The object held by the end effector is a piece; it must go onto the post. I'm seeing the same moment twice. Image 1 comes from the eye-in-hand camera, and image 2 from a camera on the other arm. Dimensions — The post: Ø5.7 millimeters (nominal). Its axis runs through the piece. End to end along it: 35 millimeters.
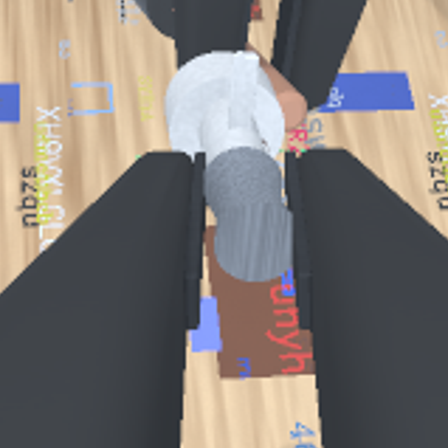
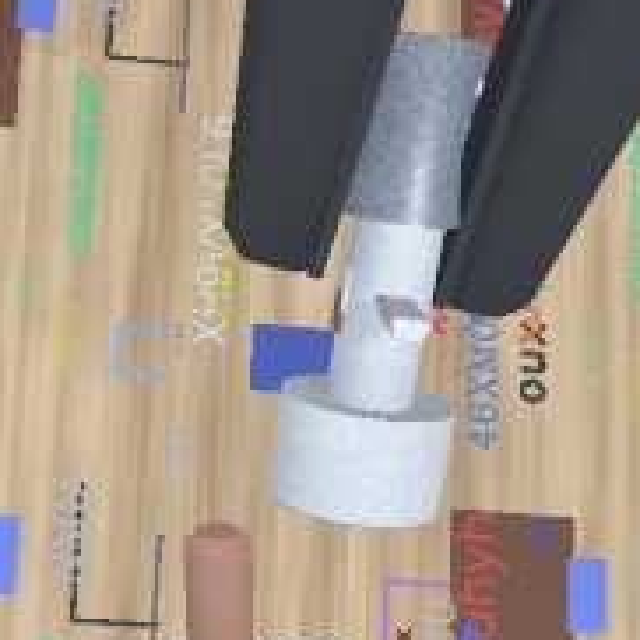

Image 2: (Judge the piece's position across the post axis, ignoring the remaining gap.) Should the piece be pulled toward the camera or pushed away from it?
pushed
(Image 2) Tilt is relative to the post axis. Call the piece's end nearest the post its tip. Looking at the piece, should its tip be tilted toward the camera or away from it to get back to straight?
away
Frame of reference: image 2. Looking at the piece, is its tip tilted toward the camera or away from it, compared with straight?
toward
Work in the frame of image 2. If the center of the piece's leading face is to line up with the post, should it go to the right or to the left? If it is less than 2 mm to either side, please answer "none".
left
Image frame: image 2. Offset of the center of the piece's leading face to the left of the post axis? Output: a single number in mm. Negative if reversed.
-10.9
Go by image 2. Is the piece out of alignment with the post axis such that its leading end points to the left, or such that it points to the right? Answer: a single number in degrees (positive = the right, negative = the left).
-9
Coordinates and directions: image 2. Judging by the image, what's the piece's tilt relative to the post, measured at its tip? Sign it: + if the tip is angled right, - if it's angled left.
-9°
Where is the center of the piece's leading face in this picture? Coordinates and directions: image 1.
[219, 102]
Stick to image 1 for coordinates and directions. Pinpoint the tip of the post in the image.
[289, 114]
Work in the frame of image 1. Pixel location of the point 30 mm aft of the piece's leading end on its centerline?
[251, 217]
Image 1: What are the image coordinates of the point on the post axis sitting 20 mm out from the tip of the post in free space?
[345, 175]
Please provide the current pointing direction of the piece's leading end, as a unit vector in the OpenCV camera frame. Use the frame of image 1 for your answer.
[-0.08, -0.41, 0.91]
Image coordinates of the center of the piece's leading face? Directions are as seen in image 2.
[350, 501]
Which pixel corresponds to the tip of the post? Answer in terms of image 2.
[217, 530]
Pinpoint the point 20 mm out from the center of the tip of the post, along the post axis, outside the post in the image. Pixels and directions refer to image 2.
[210, 291]
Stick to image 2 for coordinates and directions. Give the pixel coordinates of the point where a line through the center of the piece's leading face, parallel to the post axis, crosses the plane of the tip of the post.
[350, 540]
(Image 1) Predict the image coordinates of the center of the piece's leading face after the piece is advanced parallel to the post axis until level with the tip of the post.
[212, 93]
